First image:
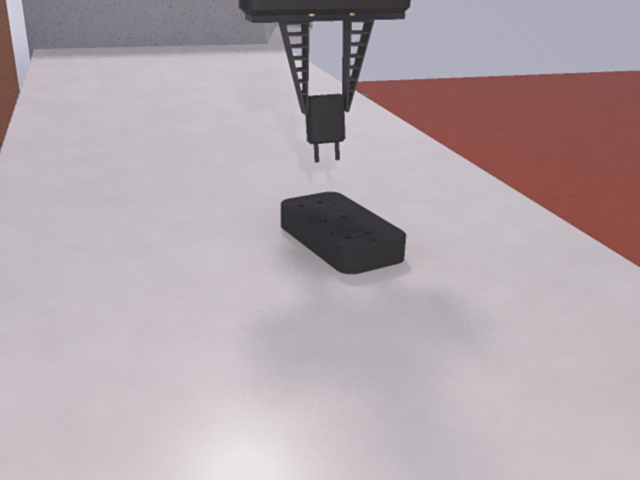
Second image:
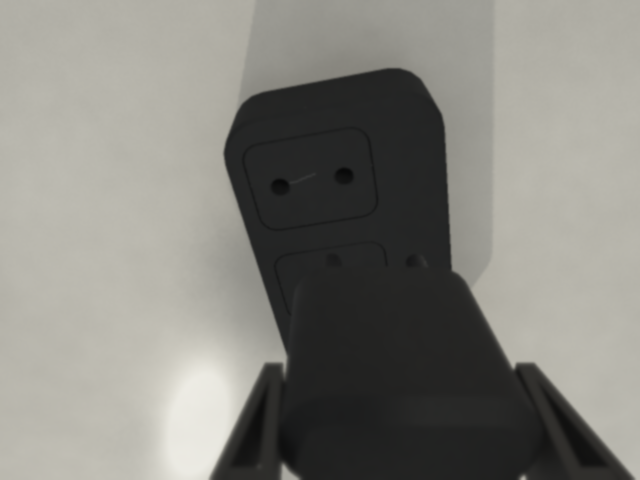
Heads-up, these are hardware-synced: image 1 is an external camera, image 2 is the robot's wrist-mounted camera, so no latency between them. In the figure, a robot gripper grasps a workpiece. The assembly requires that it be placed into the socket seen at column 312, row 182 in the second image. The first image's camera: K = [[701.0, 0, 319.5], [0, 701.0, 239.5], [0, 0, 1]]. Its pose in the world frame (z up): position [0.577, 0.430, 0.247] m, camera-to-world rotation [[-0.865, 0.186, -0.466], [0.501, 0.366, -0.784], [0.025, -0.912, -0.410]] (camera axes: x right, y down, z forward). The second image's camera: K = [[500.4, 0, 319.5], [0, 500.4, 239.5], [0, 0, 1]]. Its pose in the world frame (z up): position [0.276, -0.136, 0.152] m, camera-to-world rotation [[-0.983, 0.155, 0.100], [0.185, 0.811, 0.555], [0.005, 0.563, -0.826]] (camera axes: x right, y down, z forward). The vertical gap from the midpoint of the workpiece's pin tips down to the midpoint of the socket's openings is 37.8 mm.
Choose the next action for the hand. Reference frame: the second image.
Tilt the workpiece's tail end 11° away from the camera, pivoting on its tip. Twist it 11° counterclockwise, as seen from its tail end. Move the workpiece 14 mm left and 2 mm toward the camera. Then guide it straight in.
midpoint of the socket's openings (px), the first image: (310, 203)
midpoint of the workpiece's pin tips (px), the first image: (327, 161)
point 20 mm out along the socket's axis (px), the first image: (311, 182)
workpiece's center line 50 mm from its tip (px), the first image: (324, 102)
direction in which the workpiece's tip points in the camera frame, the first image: [0.05, 0.97, 0.25]
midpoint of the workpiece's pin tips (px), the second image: (373, 261)
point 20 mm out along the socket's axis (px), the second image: (311, 218)
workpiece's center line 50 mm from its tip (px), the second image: (405, 421)
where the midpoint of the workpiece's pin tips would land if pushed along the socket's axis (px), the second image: (361, 183)
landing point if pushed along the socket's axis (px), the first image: (326, 202)
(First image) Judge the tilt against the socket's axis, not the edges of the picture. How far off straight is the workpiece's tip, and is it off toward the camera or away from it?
10°, toward the camera
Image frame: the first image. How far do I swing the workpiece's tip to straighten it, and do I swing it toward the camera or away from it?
10°, away from the camera
